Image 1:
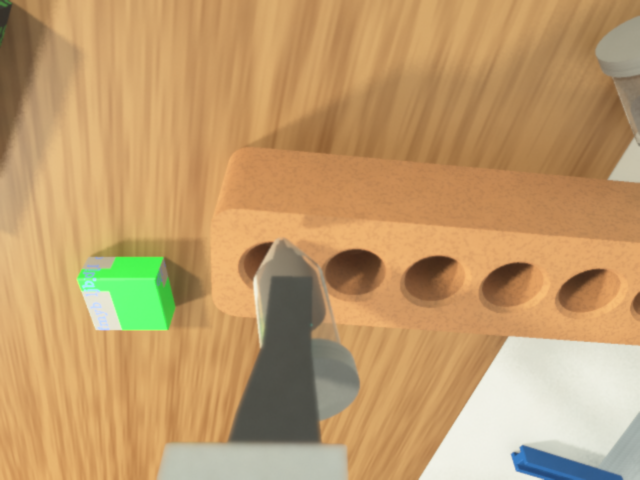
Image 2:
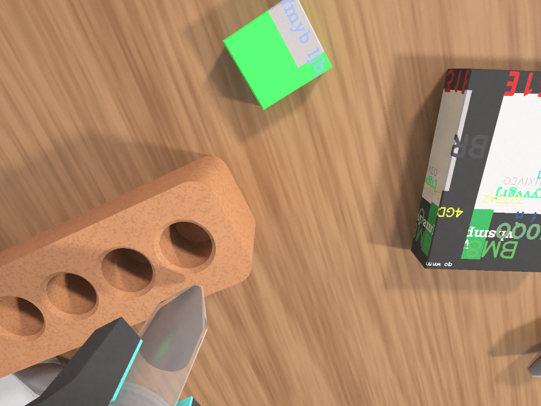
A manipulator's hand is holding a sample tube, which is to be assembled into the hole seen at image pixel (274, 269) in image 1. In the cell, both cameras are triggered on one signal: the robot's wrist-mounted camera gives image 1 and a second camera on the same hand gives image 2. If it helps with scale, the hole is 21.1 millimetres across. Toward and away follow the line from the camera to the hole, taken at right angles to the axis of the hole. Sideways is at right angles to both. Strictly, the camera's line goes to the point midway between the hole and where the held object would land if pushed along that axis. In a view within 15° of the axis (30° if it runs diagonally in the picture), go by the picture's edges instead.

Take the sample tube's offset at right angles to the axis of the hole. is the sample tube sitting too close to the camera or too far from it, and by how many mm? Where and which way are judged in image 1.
too close to the camera, 15.9 mm
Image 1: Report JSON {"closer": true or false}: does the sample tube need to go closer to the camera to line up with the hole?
{"closer": false}
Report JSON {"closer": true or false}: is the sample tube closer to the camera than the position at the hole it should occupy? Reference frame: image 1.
{"closer": true}
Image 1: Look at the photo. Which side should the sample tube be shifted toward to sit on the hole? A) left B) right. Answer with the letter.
A
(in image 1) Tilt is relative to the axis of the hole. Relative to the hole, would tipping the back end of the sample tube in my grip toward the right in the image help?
No
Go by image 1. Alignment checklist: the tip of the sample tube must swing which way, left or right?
right
